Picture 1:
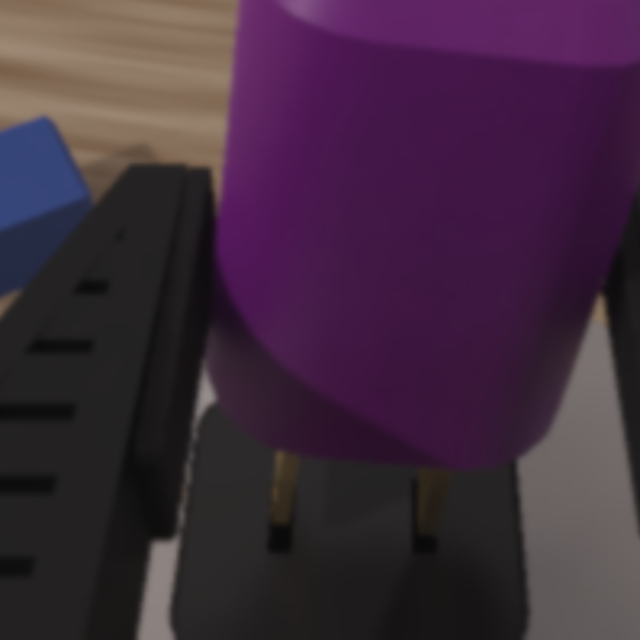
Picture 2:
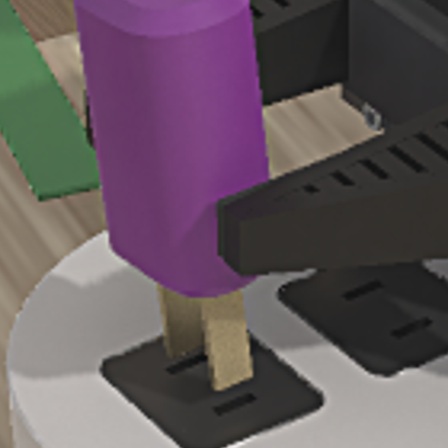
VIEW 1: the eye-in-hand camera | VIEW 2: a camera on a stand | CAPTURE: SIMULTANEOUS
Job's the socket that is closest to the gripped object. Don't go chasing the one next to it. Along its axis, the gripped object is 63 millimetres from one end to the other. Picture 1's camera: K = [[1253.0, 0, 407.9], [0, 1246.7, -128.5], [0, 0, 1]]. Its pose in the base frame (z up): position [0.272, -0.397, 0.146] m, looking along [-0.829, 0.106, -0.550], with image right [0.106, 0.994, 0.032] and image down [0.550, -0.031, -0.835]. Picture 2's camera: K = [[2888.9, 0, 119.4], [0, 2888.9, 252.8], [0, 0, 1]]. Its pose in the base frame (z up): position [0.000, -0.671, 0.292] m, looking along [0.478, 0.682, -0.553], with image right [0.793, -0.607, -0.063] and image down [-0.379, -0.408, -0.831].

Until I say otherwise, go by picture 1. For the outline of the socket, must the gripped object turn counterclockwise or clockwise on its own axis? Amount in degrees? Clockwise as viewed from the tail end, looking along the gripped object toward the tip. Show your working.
Across its tip, its midline runs from [273, 489] to [433, 502]
Matched to the socket, that would run from [273, 490] to [433, 502]
So it's rolled about 0°
Answer: 0°
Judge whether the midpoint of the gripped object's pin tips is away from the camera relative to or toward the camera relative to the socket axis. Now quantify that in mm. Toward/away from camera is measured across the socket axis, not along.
0.0 mm
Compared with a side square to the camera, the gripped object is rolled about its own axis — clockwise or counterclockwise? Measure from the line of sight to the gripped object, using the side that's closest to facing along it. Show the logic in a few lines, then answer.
Across its tip, its midline runs from [273, 489] to [433, 502]
Square to the camera, that would run from [276, 476] to [432, 515]
So it's rolled about 10° counterclockwise
Answer: counterclockwise
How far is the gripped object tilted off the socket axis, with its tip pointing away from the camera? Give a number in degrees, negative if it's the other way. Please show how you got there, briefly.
If it were straight, the gripped object would be seen about 30° from end-on
It's seen about 31° from end-on
Its tail end leans 31 - 30 = 1° away from the camera, so its tip points toward the camera
Answer: -1
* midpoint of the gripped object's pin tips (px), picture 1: [354, 496]
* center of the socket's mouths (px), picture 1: [353, 514]
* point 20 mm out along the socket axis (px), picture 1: [355, 378]
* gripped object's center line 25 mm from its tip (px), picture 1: [393, 315]
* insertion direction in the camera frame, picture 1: [-0.03, 0.83, 0.55]
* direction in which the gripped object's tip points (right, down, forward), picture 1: [-0.15, 0.83, 0.54]
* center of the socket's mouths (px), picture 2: [210, 383]
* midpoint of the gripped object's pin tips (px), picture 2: [209, 367]
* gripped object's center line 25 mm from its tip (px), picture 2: [189, 220]
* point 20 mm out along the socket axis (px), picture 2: [204, 273]
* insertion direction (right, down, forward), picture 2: [0.06, 0.83, 0.55]
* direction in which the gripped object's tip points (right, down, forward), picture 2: [0.13, 0.87, 0.47]
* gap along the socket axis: 2.9 mm
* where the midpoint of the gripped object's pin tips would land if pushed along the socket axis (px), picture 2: [210, 383]
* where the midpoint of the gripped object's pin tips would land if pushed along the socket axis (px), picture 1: [353, 514]
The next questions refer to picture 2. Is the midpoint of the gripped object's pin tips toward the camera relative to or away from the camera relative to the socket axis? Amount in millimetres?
0.1 mm away
